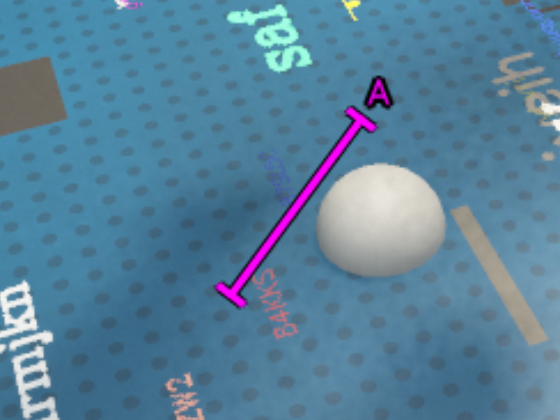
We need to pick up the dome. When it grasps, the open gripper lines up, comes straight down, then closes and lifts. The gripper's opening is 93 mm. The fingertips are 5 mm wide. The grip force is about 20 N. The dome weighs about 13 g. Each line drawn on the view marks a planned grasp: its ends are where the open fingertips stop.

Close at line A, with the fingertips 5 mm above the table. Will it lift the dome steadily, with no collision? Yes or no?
No
